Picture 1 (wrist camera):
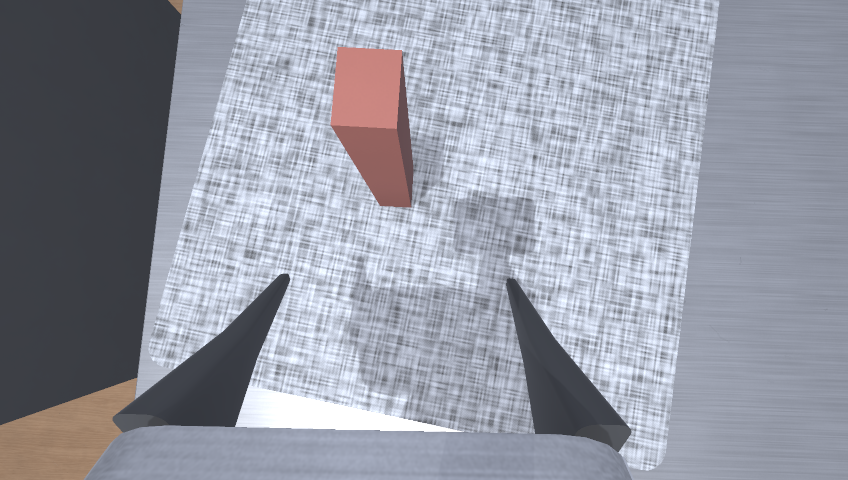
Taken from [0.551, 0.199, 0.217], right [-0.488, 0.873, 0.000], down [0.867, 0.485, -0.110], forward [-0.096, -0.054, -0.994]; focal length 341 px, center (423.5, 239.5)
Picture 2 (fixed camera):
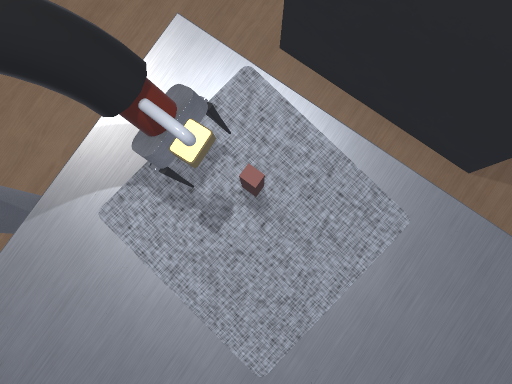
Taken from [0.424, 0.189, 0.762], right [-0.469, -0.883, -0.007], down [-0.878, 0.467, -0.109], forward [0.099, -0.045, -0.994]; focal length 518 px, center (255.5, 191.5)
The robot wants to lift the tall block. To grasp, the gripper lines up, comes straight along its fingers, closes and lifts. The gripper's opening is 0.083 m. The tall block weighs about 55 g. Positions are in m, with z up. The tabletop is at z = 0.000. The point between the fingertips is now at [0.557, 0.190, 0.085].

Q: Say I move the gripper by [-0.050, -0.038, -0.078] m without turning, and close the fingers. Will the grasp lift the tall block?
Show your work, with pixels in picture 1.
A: Open fingertips: [328, 178] and [460, 180]
Their height above the table: 0.007 m
Way in: clear.
The fingers overlap it by 0.028 m from their tips.
Width at the pads: 0.020 m
Once gripped, the pads press on it head-on.
Weight: about 55 g
Center of mass: [387, 155]
The pads can hold that.
Answer: Yes

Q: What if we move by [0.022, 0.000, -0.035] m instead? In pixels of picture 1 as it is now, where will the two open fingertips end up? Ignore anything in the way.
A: [294, 317] and [467, 321]

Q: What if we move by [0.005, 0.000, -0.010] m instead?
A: [292, 289] and [494, 293]

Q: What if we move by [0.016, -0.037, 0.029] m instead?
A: [119, 263] and [396, 269]

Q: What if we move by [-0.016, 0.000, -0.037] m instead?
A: [336, 248] and [503, 251]

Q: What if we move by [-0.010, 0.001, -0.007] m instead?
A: [312, 256] and [516, 260]

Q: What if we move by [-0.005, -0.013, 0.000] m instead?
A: [267, 250] and [482, 255]

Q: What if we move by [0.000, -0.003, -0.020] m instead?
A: [301, 273] and [488, 277]

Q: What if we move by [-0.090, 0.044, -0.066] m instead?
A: [475, 180] and [616, 183]
